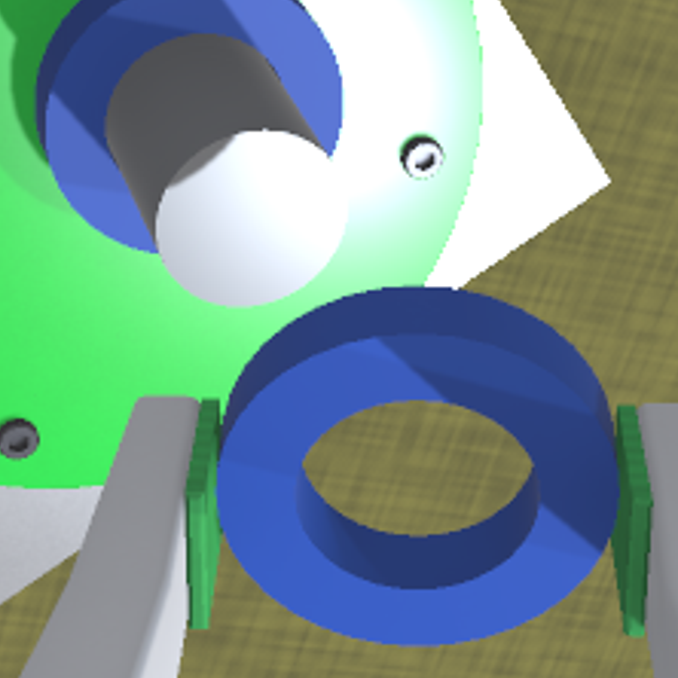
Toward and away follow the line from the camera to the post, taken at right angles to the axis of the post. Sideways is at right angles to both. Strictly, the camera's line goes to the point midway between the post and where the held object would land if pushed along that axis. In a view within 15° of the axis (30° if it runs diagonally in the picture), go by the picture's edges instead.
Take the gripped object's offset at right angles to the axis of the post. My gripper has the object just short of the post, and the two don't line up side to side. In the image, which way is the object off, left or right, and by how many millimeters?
Right, 3.2 mm
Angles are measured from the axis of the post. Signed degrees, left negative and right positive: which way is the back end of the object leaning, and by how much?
-18°
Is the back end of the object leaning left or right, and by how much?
Left, 18°
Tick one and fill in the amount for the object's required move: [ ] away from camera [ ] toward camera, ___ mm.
Toward camera, 1.6 mm
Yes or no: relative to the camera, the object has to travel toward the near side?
Yes
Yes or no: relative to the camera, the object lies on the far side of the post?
Yes
